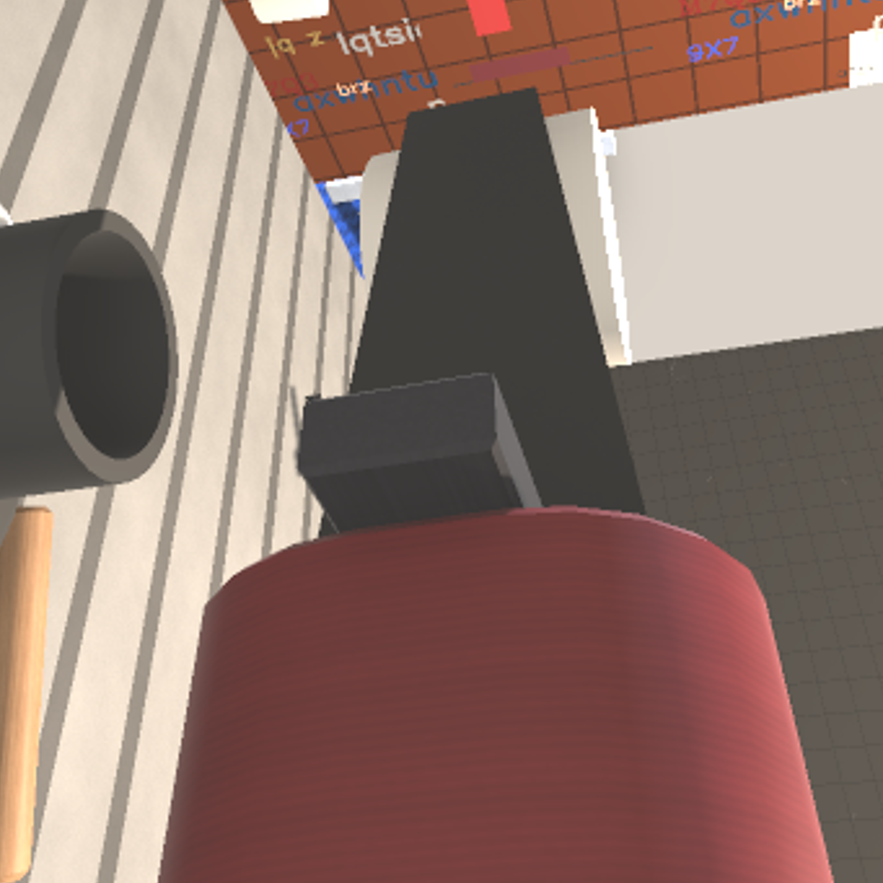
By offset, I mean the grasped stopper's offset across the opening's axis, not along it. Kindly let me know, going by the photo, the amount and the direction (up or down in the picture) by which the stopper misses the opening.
Up, 5.1 mm

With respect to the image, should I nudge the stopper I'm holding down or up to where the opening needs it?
down

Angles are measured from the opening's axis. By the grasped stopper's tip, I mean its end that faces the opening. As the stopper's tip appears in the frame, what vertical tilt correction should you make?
Tip tilted down
